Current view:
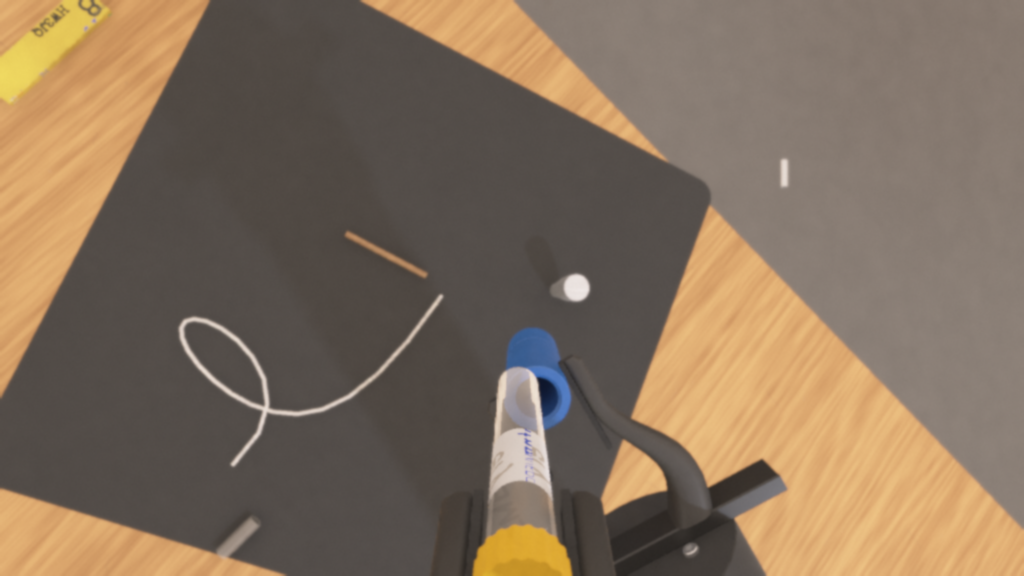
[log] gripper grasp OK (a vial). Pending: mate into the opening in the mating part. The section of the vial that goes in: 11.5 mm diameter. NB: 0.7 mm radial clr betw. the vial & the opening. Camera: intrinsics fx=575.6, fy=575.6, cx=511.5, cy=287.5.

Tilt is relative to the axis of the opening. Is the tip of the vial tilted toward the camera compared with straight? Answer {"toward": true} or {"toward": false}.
{"toward": true}
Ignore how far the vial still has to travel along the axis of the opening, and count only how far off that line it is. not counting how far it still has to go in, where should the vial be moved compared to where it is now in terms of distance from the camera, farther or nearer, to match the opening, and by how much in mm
farther, 5.6 mm
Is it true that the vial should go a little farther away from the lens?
Yes
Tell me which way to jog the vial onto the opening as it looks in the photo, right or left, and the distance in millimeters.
Right, 5.4 millimeters
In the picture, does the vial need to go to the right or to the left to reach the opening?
It needs to go to the right.
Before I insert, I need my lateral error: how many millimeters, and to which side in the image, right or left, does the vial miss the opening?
5.4 mm, left
